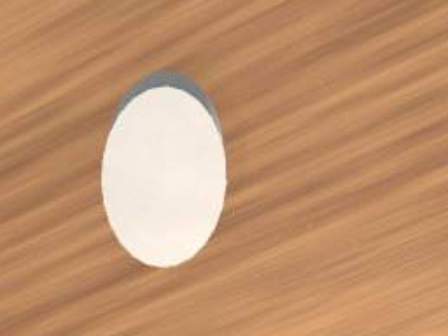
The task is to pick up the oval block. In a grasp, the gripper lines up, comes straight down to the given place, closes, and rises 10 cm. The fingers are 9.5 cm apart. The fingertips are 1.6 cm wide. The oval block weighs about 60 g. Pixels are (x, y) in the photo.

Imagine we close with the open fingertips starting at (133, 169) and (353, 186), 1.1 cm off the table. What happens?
A finger hits the oval block on the way in.
